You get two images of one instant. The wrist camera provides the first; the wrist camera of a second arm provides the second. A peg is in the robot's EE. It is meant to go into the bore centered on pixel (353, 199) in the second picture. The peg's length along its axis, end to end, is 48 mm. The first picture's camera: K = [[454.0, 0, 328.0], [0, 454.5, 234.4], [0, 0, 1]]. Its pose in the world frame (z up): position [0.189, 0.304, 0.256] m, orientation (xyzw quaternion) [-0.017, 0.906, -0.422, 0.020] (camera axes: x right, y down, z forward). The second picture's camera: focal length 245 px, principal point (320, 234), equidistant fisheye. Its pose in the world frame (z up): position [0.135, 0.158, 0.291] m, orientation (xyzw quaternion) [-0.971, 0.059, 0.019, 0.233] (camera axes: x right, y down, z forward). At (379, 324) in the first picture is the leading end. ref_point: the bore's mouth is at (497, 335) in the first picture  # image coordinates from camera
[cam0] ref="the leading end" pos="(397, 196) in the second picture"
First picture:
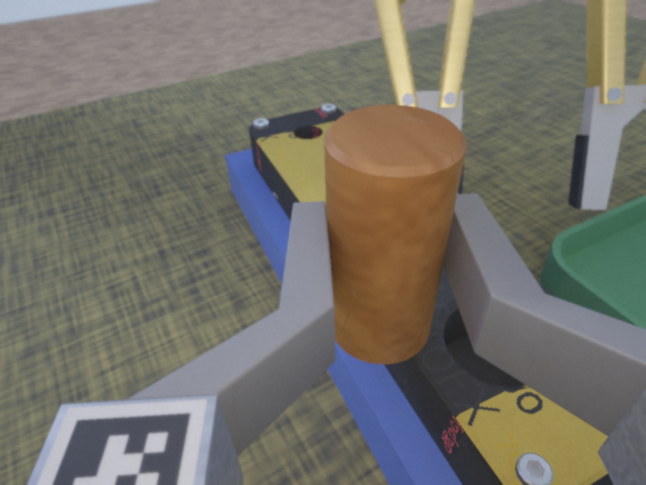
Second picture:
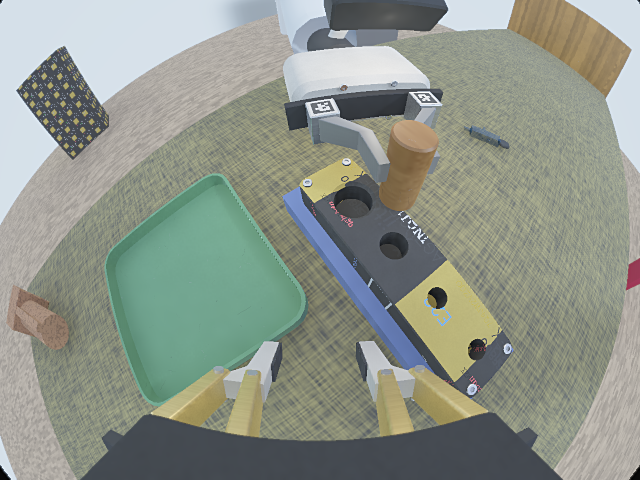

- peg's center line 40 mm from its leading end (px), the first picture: (391, 177)
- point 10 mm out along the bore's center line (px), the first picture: (507, 306)
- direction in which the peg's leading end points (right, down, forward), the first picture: [0.02, 0.76, 0.65]
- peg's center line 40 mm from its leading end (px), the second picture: (412, 147)
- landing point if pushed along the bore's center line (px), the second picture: (396, 197)
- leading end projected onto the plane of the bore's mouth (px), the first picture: (378, 327)
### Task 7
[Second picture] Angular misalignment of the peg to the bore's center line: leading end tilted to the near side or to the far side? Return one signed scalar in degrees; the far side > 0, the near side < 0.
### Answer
0
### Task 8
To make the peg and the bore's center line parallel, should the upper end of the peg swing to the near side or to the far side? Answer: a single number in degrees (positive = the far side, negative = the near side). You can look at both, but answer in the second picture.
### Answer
0
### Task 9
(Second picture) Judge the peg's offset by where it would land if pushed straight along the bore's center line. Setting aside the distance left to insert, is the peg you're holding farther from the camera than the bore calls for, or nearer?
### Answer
Farther
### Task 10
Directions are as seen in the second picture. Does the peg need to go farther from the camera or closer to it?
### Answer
Closer to the camera, by 9 mm.
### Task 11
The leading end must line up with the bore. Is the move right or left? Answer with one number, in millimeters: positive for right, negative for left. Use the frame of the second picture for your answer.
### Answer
-25
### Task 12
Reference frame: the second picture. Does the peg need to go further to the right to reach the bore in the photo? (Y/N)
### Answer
N
